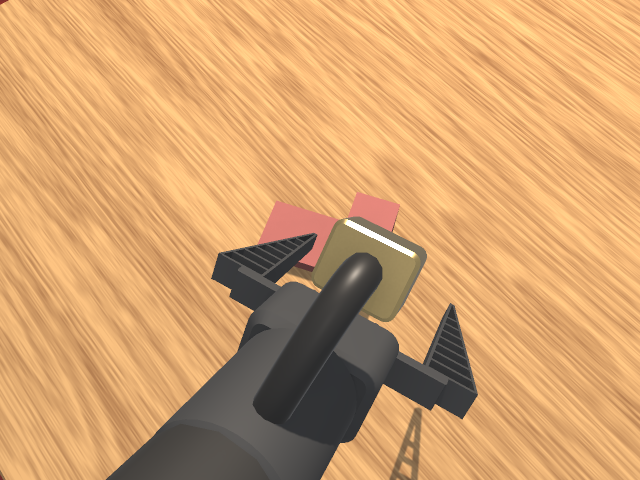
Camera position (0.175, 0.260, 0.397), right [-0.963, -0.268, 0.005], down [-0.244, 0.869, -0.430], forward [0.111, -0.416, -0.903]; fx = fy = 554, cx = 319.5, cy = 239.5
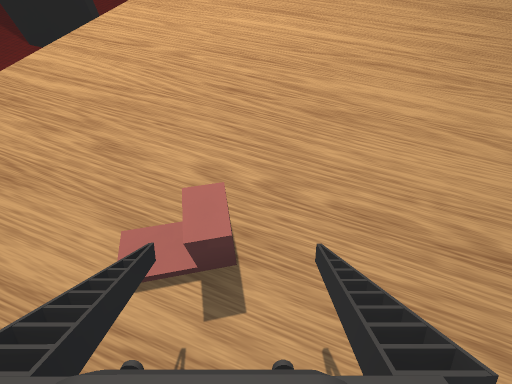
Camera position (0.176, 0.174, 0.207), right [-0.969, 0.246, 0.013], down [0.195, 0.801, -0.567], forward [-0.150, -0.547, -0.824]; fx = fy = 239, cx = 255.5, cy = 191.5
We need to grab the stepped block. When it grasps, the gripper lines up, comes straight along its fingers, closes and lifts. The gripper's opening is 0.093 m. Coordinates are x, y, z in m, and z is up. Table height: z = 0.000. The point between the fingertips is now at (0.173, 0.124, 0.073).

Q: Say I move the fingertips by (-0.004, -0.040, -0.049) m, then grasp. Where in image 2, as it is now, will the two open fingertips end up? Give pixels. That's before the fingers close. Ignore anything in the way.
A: (178, 226) and (289, 227)

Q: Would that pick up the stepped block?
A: Yes
